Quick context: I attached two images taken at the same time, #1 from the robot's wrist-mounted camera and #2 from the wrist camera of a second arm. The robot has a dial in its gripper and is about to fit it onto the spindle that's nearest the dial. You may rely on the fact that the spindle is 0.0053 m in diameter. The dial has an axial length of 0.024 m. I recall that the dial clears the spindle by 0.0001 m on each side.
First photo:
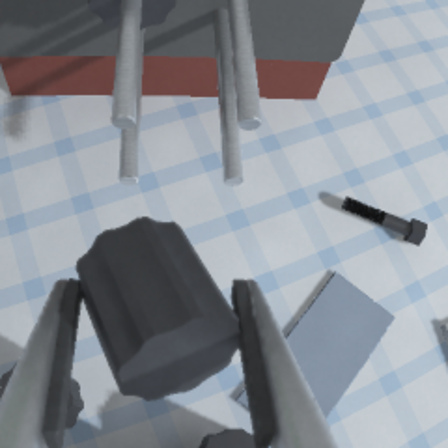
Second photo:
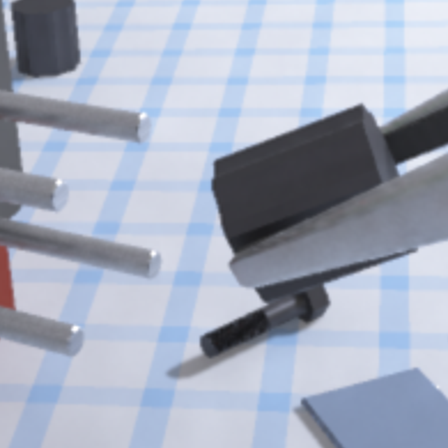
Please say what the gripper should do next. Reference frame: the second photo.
Swing the dial's back end 31 degrees toward the bottom of the picture and 8 degrees to the near side, pivoting on its leading end. Move the dial 0.31 cm to the near side. Then push it straight on.
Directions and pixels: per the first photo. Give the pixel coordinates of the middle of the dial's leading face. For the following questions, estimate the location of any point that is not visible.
(132, 261)
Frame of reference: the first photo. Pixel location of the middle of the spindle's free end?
(123, 122)
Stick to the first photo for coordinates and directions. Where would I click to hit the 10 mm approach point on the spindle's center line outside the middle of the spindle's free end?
(121, 163)
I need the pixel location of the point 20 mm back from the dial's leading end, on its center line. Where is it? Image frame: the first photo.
(173, 343)
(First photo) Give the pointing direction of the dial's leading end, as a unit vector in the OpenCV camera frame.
[-0.43, -0.57, 0.70]
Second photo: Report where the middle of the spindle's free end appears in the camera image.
(61, 196)
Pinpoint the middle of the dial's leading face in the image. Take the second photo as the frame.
(241, 231)
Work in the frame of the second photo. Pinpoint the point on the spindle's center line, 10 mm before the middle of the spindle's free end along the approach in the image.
(115, 207)
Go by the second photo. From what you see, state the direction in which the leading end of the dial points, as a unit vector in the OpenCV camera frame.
[-0.89, 0.36, 0.27]
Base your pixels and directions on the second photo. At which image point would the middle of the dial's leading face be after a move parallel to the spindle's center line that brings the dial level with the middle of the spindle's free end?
(70, 197)
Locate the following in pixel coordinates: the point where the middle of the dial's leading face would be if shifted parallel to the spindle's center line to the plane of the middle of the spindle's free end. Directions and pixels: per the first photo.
(136, 126)
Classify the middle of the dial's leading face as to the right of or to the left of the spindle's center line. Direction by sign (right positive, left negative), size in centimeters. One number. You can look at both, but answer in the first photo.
0.28
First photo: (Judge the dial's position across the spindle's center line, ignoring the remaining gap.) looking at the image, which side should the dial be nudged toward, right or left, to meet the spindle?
left
